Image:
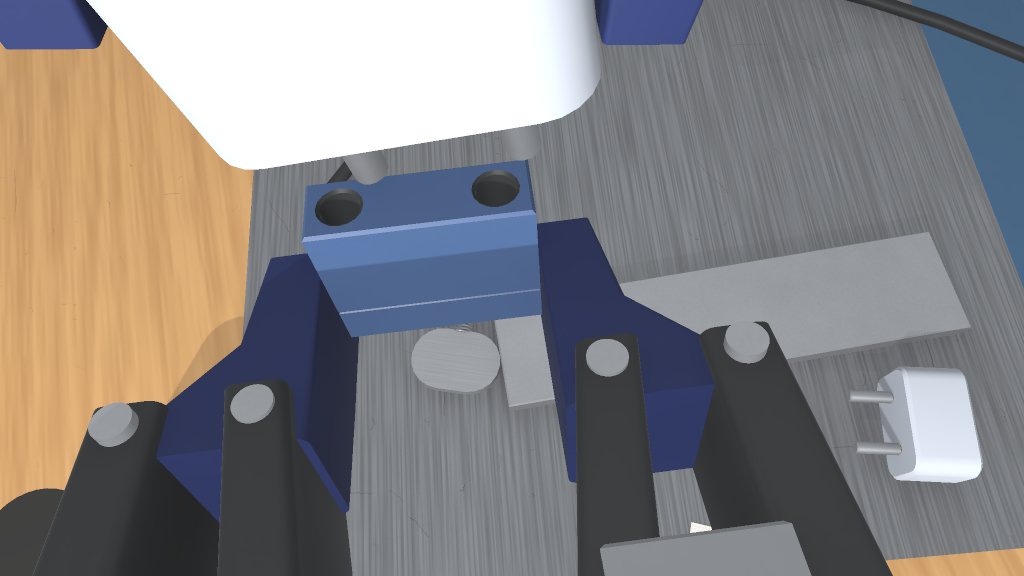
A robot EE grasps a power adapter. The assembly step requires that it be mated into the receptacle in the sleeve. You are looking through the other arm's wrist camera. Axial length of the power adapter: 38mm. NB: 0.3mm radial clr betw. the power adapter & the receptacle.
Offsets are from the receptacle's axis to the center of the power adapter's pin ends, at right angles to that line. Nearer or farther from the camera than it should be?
farther

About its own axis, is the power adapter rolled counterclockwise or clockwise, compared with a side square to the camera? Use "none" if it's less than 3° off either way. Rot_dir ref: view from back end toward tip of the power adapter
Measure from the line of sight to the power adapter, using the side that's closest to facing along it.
clockwise

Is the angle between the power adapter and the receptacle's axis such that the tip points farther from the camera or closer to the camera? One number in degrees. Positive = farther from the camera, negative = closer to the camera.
2

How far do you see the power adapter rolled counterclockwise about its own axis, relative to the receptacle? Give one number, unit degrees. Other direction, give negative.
-4

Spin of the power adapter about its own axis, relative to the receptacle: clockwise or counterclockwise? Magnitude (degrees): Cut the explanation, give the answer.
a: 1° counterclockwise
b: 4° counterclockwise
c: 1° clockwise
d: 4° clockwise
d

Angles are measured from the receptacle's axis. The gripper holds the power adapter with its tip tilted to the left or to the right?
The tip is tilted to the right.

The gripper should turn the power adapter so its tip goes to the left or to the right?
So the tip goes to the left.

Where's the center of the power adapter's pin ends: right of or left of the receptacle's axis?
right

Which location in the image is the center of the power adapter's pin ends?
[447, 160]

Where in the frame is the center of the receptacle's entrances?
[417, 197]

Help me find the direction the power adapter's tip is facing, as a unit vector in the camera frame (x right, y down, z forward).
[0.19, 0.48, 0.86]

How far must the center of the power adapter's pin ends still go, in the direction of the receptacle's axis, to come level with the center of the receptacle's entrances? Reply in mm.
2 mm

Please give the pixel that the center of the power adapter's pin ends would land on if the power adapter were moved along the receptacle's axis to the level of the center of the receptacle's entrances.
[449, 169]

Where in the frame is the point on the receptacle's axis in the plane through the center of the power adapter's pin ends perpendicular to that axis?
[414, 188]
